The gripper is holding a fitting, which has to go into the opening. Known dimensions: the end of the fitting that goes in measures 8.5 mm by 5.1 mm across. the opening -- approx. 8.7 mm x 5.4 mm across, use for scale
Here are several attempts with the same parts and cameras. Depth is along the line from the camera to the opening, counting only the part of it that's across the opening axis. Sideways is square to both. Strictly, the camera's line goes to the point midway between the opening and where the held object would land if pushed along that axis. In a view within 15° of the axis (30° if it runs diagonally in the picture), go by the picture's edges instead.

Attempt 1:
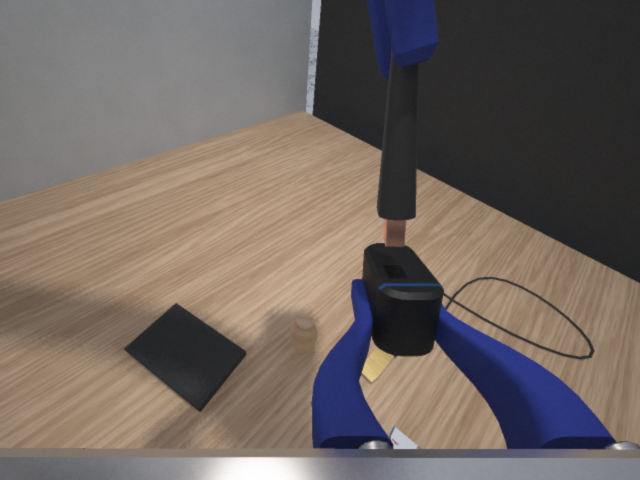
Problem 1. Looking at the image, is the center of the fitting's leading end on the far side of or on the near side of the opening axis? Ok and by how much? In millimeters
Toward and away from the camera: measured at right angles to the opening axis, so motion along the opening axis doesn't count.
Near side, 0.8 mm
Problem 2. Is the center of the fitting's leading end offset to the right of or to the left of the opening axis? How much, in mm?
Left, 1.4 mm
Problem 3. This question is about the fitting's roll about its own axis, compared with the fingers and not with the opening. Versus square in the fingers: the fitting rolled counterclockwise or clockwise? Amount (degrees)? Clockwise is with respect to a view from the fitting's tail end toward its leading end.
Clockwise, 8°
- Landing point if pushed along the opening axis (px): (389,271)
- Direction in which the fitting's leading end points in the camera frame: [0.04, 0.93, 0.37]

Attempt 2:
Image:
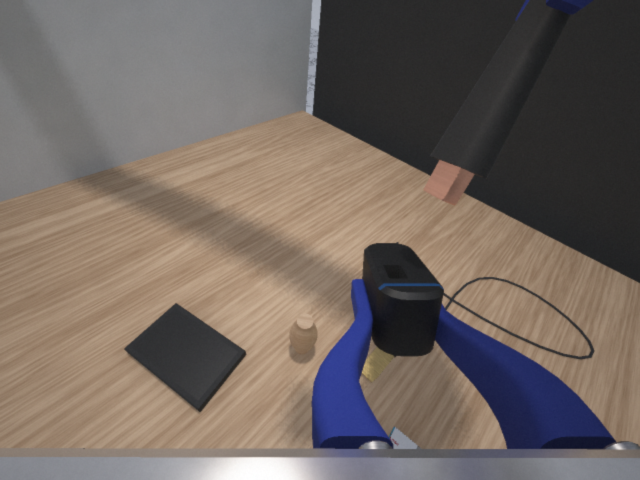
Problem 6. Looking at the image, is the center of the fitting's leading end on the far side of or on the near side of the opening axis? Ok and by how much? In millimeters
Far side, 3.4 mm
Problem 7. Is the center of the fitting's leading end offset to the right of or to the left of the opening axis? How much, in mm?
Right, 8.8 mm
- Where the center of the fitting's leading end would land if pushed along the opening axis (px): (427,271)
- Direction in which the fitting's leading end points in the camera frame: [-0.37, 0.85, 0.37]

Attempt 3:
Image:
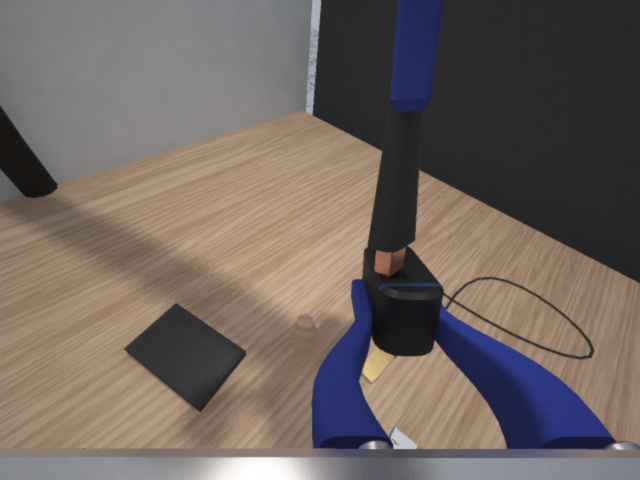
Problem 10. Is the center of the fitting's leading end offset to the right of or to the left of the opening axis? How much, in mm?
Left, 1.8 mm
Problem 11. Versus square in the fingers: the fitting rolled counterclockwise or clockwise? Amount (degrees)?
Clockwise, 26°
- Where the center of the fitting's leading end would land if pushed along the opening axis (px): (388,271)
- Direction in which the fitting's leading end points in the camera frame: [0.00, 0.93, 0.37]
